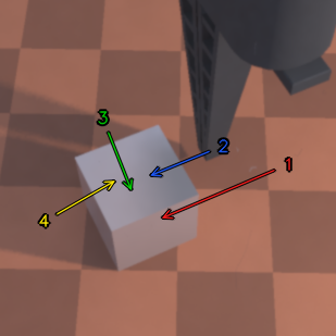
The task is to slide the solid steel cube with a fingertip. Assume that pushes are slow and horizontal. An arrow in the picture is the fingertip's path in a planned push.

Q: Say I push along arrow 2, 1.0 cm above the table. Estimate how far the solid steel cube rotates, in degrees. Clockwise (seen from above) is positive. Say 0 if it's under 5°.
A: -11

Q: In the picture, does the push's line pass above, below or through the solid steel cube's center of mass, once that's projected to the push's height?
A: Above it

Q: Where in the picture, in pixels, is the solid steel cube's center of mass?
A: [138, 199]

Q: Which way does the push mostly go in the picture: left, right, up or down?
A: left
